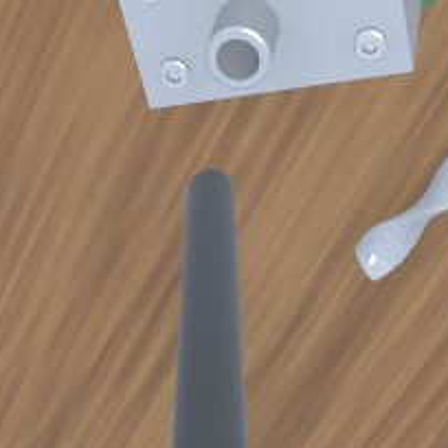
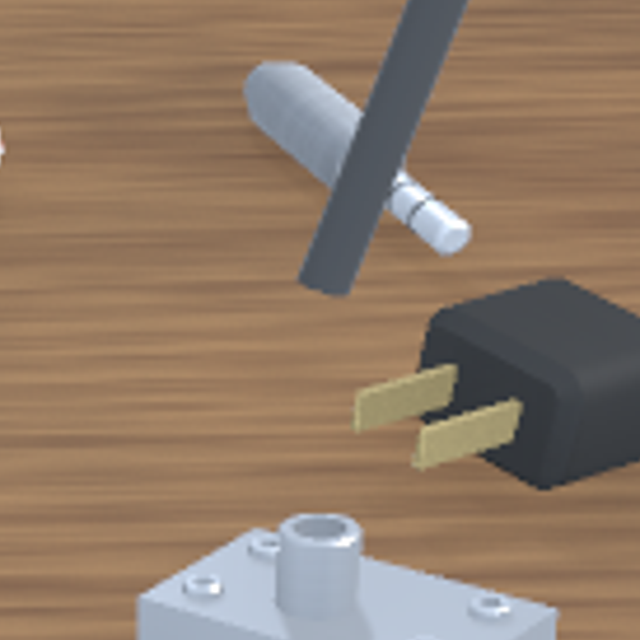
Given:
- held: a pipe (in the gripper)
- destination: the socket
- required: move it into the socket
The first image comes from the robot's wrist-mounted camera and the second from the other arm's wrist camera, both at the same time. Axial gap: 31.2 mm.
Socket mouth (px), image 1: (237, 59)
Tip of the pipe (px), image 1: (210, 192)
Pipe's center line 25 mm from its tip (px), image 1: (210, 250)
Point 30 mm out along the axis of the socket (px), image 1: (204, 171)
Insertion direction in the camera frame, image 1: [0.15, -0.70, 0.69]
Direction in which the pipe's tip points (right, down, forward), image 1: [0.00, -0.47, 0.88]
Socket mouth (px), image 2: (319, 527)
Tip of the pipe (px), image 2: (322, 287)
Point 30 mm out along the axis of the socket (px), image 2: (330, 290)
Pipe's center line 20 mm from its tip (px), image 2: (390, 117)
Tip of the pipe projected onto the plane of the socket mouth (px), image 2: (311, 535)
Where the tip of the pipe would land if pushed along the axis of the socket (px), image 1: (244, 75)
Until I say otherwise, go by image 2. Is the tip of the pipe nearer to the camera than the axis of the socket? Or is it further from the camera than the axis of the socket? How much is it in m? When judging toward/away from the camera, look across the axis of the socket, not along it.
0.0024 m nearer
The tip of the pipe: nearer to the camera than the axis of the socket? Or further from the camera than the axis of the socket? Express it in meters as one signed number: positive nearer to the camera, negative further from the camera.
0.0024
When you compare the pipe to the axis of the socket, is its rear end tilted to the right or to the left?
Right
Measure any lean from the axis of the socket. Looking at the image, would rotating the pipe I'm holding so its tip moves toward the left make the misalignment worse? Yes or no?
Yes
